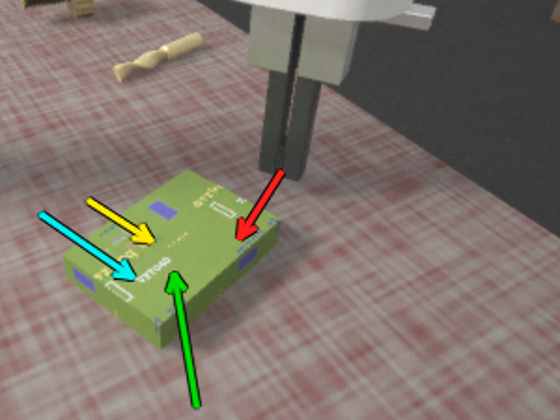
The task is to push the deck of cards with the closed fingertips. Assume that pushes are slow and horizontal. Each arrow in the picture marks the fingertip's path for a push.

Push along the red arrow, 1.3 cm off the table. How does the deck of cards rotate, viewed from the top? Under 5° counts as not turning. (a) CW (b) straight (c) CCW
a
